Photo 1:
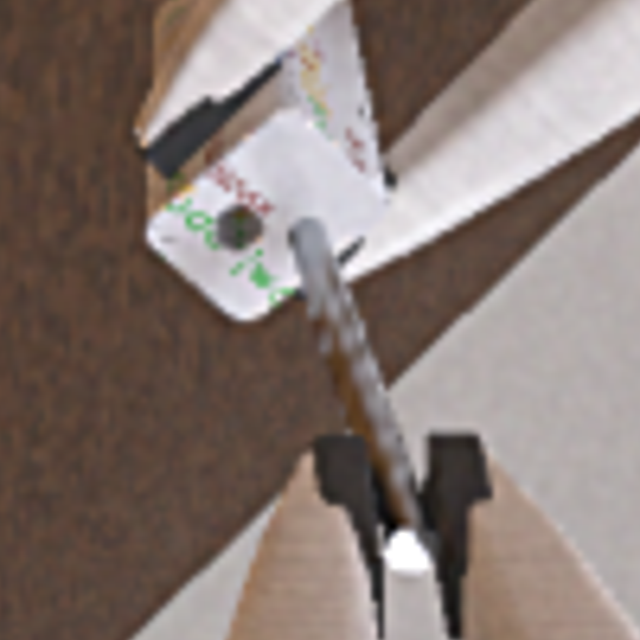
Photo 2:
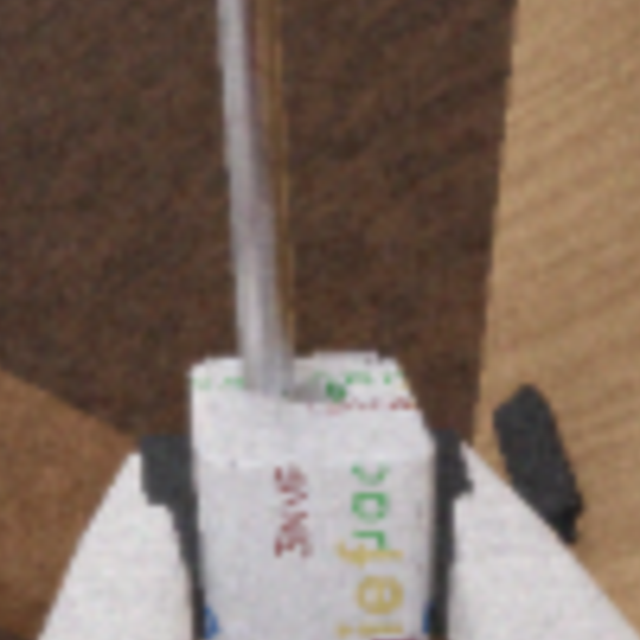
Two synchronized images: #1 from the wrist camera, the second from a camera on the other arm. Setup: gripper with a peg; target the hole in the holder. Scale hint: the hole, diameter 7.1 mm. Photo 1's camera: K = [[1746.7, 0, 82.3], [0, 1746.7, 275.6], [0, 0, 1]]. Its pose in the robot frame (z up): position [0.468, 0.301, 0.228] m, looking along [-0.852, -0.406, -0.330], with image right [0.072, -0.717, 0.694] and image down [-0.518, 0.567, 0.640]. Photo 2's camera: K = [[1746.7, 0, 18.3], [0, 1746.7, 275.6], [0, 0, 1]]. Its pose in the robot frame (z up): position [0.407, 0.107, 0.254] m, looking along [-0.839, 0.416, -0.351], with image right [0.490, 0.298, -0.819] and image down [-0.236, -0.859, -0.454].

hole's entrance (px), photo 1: (238, 228)
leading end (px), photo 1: (307, 235)
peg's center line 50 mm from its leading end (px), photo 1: (379, 445)
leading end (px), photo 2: (269, 382)
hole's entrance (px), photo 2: (316, 391)
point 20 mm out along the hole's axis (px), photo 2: (315, 208)
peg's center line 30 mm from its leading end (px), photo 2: (253, 98)
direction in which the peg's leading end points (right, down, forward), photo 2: [0.10, 0.92, 0.39]
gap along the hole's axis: 4 mm
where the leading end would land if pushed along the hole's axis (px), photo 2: (269, 420)
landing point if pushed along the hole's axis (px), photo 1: (305, 220)
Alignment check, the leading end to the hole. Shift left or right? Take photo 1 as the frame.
left
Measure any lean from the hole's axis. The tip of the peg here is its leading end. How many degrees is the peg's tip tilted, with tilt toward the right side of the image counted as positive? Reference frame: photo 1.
-6°
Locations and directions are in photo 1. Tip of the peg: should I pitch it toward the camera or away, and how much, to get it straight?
Toward, 2°
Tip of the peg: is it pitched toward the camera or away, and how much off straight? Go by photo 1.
Away, 2°
